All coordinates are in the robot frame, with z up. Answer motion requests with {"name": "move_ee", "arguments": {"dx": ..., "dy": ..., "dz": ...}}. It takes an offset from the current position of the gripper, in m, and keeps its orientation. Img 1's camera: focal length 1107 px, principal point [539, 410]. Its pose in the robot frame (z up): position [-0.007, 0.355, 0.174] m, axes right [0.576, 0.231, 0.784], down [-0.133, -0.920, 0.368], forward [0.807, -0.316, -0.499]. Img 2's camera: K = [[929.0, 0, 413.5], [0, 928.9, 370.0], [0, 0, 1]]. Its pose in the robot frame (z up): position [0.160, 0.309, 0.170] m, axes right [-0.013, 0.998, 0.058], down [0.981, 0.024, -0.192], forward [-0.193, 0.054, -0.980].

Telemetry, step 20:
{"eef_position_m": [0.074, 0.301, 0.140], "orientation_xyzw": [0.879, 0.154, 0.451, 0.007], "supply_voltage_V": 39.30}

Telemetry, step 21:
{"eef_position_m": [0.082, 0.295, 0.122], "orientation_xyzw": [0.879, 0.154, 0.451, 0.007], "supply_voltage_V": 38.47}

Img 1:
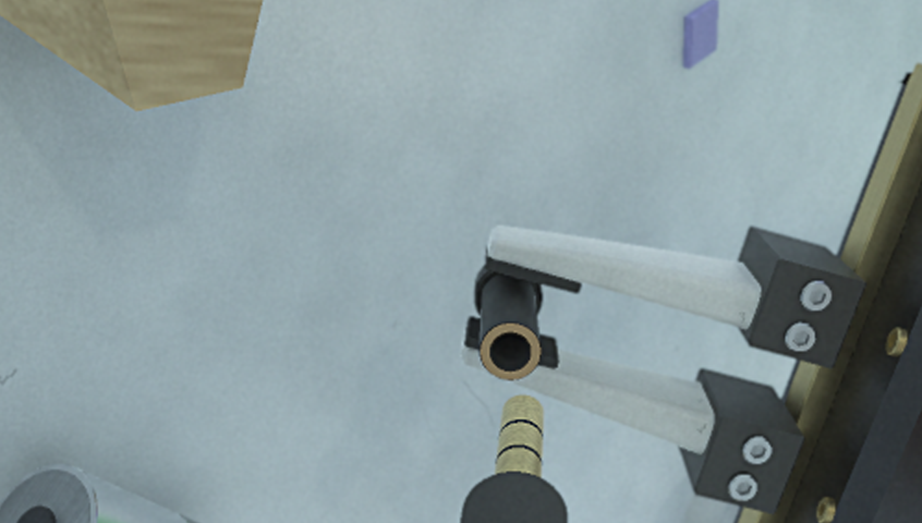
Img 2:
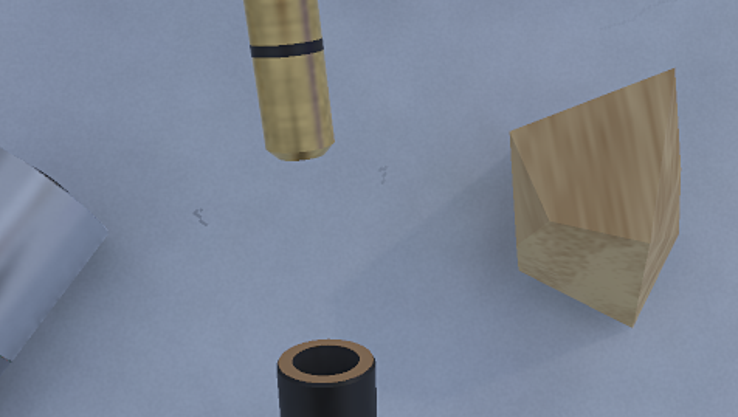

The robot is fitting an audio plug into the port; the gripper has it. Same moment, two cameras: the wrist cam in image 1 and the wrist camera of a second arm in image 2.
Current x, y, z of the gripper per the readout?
[0.082, 0.295, 0.122]
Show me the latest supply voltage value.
38.47 V
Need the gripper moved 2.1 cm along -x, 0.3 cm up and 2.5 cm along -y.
{"name": "move_ee", "arguments": {"dx": -0.021, "dy": -0.025, "dz": 0.003}}
